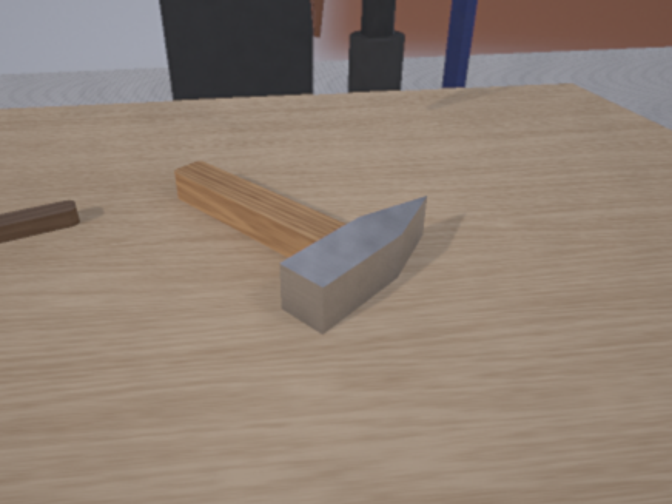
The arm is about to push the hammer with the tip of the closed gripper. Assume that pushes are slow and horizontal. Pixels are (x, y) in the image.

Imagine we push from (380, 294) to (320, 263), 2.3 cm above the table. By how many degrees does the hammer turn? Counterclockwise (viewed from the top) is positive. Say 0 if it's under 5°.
-23
